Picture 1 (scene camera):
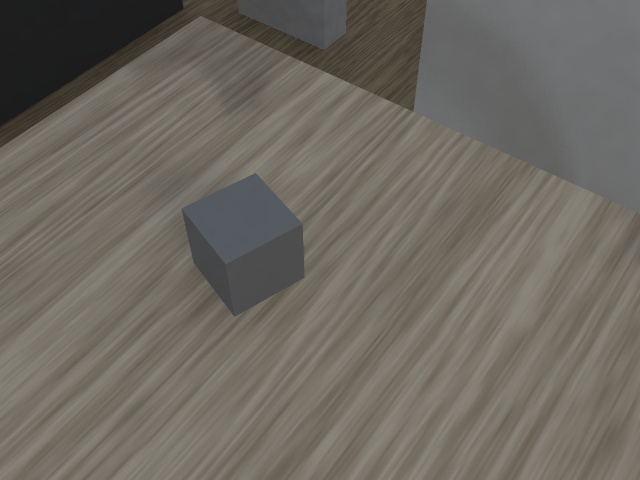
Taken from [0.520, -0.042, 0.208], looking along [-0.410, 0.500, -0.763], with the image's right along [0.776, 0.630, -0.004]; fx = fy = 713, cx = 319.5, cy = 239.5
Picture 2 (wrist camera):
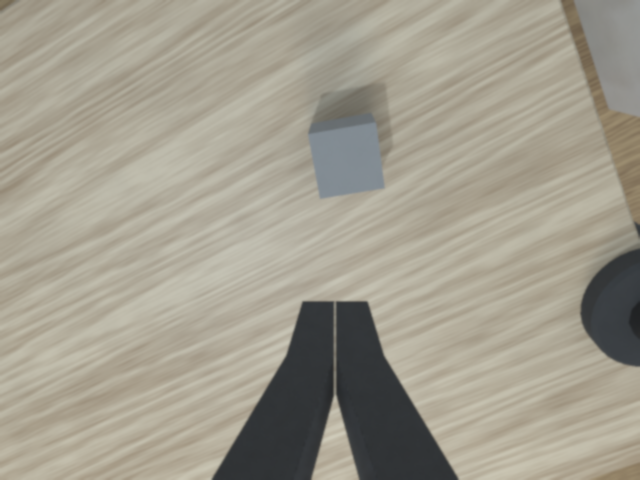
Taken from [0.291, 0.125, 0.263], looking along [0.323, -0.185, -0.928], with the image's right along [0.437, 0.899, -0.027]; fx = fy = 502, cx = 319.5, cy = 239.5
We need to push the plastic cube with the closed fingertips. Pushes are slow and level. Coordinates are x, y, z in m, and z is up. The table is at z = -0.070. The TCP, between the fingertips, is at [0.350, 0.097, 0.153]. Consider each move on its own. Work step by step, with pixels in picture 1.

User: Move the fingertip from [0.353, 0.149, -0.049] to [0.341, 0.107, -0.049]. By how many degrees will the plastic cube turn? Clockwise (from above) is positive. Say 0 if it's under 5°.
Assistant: Center of mass: [245, 244]
Path: [304, 185] to [228, 223]
Looking along the push, its line passes 0.015 m right of the center of mass.
Pushing on the right turns it counterclockwise.
Answer: -44

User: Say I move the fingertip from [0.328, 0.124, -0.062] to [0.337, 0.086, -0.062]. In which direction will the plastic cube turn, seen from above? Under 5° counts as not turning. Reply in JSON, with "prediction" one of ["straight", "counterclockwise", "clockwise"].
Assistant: Center of mass: [245, 244]
Path: [235, 209] to [196, 263]
Looking along the push, its line passes 0.021 m right of the center of mass.
Pushing on the right turns it counterclockwise.
Answer: {"prediction": "counterclockwise"}
